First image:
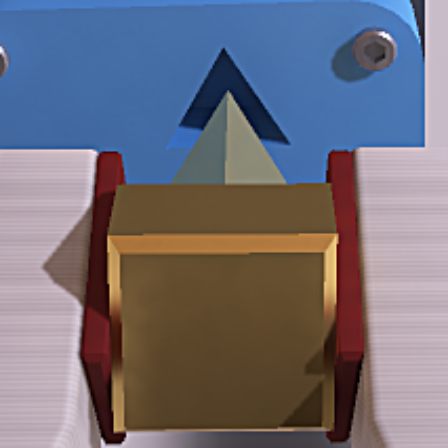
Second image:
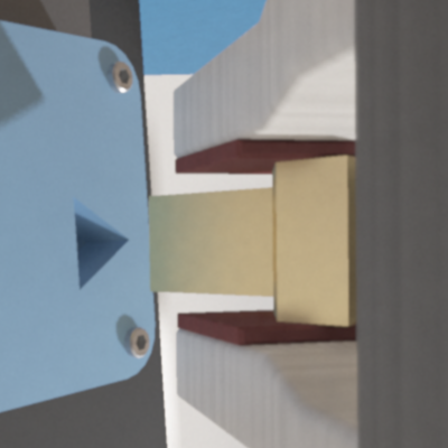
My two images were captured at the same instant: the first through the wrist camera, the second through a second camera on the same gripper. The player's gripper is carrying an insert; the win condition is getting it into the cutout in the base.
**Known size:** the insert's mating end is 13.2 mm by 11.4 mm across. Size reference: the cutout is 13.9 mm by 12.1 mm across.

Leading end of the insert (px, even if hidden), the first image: x=228, y=157
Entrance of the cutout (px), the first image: x=226, y=113
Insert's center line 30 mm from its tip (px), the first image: x=223, y=336
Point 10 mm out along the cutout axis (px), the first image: x=222, y=159
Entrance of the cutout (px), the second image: x=95, y=242
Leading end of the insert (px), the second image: x=163, y=243
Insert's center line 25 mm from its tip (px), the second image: x=338, y=241
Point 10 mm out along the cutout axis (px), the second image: x=146, y=239
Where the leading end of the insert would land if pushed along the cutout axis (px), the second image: x=101, y=247
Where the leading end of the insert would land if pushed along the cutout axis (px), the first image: x=233, y=102
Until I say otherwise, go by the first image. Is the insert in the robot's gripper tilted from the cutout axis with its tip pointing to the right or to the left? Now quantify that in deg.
Left, 2°
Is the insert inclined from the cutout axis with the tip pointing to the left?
Yes
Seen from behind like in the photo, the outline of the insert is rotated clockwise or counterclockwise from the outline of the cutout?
clockwise
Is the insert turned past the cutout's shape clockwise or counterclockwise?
clockwise
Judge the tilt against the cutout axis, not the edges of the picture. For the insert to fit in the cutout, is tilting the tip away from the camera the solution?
No
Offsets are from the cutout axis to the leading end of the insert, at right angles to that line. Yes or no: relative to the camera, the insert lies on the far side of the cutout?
No
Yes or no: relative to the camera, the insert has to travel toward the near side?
No
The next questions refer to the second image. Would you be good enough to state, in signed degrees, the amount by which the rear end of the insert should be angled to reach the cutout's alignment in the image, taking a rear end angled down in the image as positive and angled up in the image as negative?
-2°
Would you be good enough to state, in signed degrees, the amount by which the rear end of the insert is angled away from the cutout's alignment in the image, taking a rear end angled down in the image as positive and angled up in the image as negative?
+2°
